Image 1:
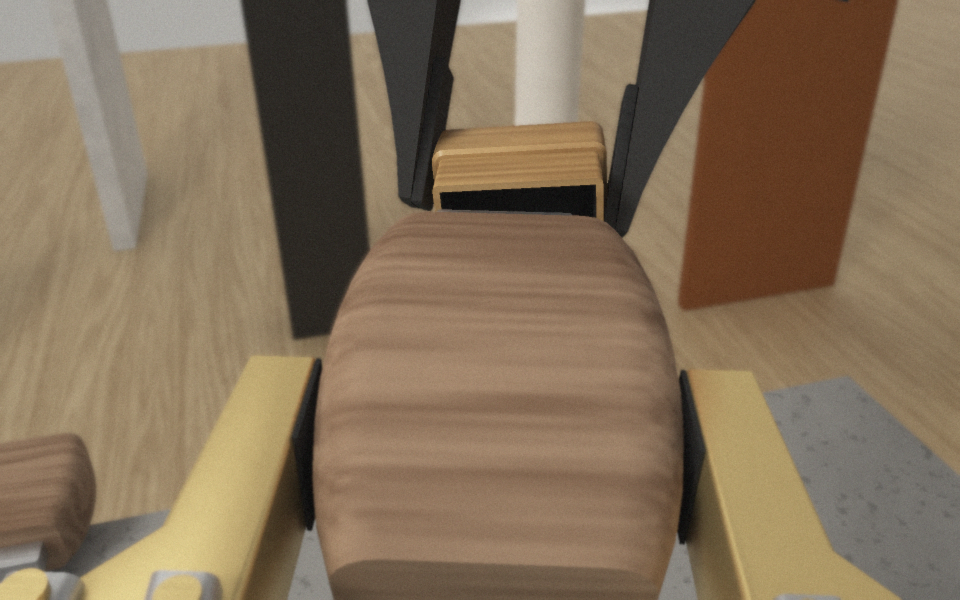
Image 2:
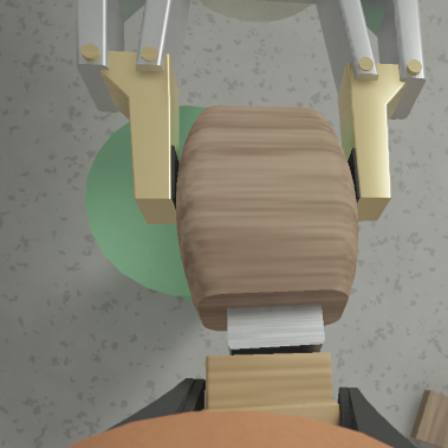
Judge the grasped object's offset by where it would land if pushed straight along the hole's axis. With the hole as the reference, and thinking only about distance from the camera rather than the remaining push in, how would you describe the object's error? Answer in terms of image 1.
Further from the camera than the target

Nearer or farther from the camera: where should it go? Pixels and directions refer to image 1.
nearer

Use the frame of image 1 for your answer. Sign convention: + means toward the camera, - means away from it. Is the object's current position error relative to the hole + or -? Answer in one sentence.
The error is -.

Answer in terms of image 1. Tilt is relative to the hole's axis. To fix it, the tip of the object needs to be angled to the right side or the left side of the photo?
It needs to be angled to the right side.

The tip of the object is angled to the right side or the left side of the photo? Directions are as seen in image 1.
It is angled to the left side.

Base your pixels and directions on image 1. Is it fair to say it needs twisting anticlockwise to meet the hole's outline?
Yes

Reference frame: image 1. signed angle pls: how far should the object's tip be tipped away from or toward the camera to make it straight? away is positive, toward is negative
+13°

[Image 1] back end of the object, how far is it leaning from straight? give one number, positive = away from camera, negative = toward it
+13°

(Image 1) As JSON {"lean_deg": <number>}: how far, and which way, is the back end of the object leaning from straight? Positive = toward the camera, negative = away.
{"lean_deg": -13}

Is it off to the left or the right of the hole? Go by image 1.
left

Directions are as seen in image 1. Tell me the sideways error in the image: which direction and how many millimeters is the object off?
Left, 3 mm

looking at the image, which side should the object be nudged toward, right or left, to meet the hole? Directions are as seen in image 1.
right
